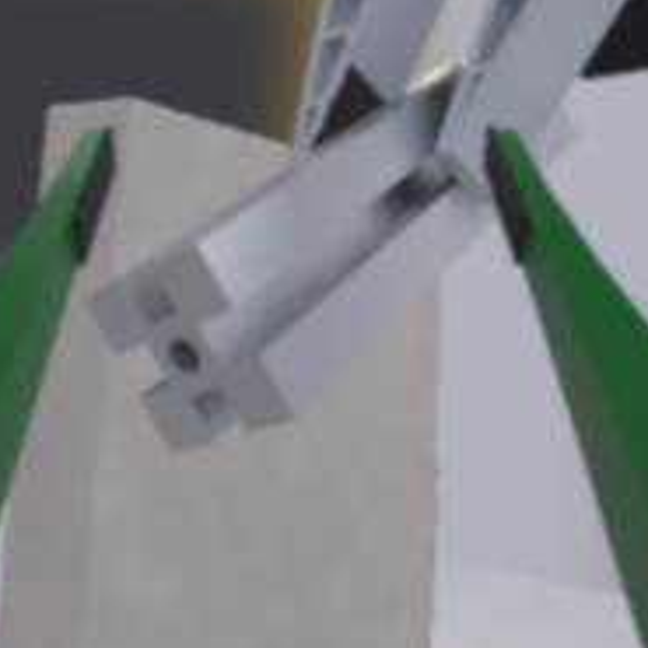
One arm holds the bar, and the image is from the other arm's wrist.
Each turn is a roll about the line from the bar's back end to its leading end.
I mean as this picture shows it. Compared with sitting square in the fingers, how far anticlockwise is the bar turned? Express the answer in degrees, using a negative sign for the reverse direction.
13
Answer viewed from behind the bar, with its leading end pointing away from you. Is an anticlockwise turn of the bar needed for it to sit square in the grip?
yes
